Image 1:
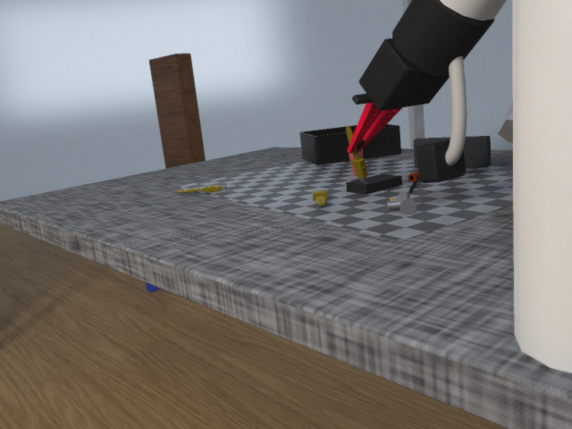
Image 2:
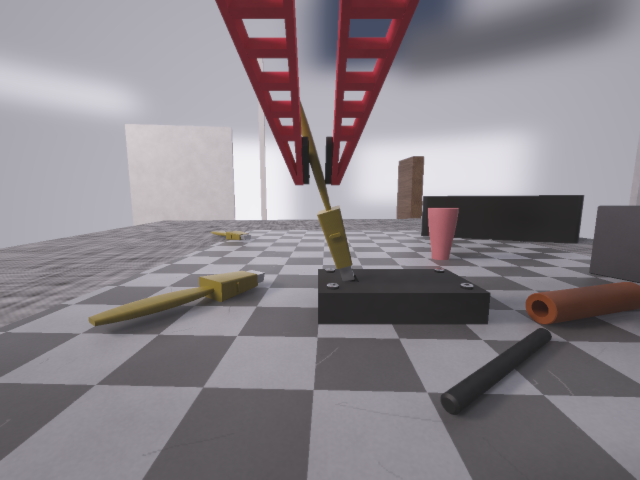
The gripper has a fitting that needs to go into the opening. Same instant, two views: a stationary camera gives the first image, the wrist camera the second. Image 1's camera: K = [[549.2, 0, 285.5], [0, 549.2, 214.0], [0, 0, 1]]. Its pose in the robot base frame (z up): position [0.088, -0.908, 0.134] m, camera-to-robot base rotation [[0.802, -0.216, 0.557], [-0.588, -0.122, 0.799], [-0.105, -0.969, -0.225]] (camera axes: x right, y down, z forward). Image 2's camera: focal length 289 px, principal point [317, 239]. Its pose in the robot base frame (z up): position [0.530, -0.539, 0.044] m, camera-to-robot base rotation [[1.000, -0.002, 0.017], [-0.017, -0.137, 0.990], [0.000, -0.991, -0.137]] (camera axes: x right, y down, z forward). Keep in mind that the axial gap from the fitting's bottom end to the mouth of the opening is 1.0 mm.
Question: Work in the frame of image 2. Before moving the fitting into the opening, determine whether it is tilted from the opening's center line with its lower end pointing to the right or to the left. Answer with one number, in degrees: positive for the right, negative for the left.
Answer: 16

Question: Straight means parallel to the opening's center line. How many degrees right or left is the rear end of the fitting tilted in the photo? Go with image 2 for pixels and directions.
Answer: 16° left.

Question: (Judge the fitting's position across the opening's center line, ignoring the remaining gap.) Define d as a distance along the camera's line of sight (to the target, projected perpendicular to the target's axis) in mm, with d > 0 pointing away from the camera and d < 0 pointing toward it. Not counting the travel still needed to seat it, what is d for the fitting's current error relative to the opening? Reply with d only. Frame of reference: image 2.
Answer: -2.4

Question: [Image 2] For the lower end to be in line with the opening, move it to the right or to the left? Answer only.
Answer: Right

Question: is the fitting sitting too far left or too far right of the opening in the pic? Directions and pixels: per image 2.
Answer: too far left

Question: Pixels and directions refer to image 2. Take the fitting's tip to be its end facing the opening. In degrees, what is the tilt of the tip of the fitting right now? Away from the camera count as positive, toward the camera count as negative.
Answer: +4°

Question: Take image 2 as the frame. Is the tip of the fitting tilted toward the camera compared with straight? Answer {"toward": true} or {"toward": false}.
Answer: {"toward": false}

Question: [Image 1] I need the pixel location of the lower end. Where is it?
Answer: [363, 181]

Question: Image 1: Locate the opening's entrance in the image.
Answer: [363, 181]

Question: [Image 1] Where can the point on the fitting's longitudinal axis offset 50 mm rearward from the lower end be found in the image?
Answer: [352, 143]

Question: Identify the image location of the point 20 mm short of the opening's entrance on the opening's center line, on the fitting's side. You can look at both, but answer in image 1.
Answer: [361, 165]

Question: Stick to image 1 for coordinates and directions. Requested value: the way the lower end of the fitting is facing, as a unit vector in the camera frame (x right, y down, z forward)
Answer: [0.31, 0.86, 0.40]

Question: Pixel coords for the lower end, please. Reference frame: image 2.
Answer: [348, 277]

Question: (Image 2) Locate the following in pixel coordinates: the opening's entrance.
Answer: [350, 278]

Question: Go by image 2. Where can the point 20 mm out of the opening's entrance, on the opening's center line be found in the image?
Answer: [351, 230]

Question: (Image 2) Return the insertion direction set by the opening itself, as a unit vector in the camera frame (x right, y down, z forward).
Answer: [0.00, 0.99, 0.14]

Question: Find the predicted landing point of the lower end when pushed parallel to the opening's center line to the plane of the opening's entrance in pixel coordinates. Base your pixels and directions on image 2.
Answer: [348, 279]

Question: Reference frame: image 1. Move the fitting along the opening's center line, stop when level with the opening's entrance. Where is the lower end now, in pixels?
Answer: [363, 181]

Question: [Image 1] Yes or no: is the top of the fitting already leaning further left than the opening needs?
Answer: yes

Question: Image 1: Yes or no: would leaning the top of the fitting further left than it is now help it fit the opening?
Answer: no
